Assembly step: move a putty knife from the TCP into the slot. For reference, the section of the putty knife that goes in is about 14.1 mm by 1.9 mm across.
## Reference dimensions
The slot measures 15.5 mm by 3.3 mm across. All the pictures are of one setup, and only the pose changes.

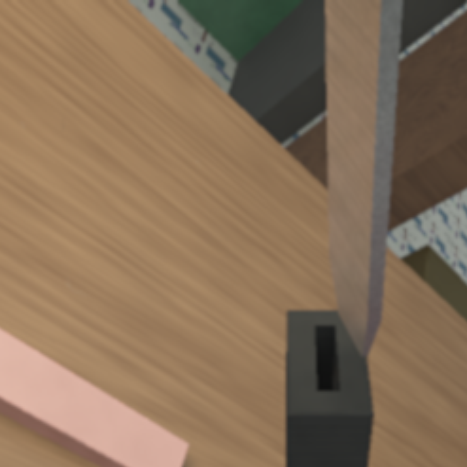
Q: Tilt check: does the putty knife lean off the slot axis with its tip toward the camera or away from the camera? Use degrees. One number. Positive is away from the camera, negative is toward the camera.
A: +6
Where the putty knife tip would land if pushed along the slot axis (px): (350, 372)
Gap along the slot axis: 7 mm

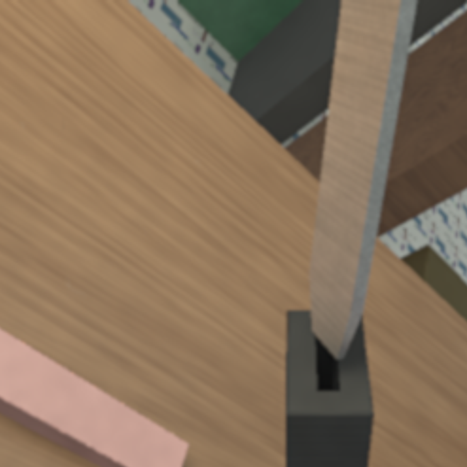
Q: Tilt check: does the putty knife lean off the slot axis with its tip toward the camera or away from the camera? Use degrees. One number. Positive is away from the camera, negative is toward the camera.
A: -11
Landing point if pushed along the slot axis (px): (326, 354)
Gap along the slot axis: 2 mm

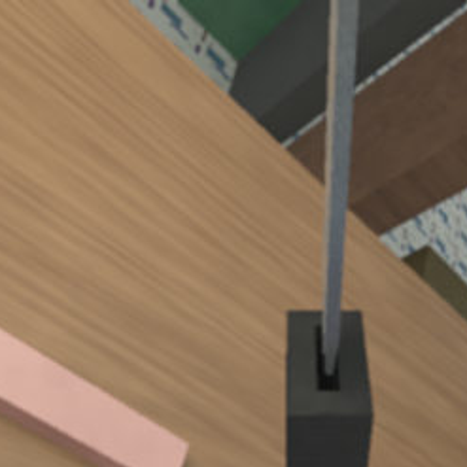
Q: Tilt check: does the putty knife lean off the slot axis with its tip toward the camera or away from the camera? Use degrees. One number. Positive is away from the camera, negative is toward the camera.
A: 0
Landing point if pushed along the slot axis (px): (327, 356)
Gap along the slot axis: 0 mm

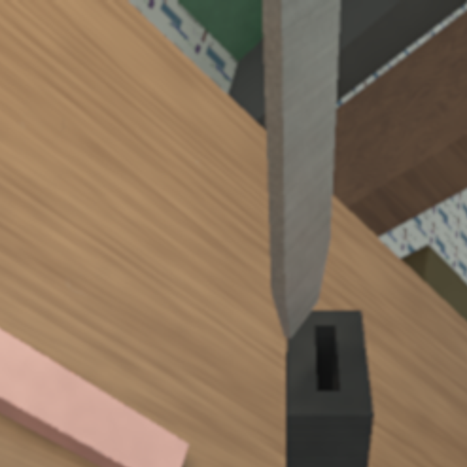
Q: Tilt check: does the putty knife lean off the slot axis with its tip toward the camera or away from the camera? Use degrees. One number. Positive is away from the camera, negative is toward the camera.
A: 0
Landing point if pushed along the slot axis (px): (301, 370)
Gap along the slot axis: 9 mm

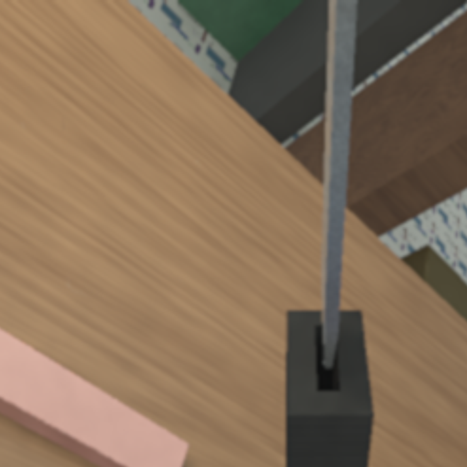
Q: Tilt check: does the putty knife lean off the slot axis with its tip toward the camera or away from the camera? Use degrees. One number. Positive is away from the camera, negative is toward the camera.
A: 0
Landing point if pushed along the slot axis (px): (326, 356)
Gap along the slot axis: 2 mm

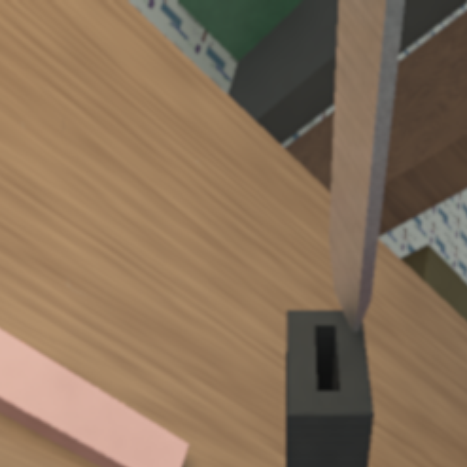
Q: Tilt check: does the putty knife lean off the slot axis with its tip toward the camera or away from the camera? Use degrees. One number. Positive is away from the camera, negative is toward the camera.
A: +8
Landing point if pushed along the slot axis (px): (345, 320)
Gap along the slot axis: 2 mm

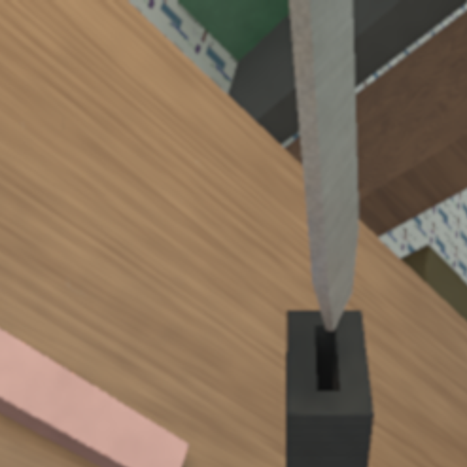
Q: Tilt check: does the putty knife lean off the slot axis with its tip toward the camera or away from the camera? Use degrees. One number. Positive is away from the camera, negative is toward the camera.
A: -2
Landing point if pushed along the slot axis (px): (336, 375)
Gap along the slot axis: 11 mm

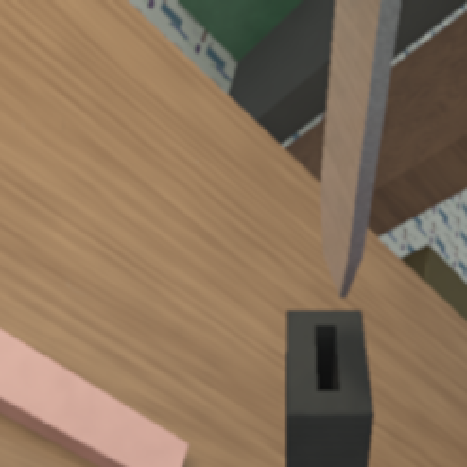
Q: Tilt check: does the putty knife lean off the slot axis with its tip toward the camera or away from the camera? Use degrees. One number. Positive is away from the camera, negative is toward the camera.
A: +7
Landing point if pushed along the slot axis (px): (331, 350)
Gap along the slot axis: 13 mm
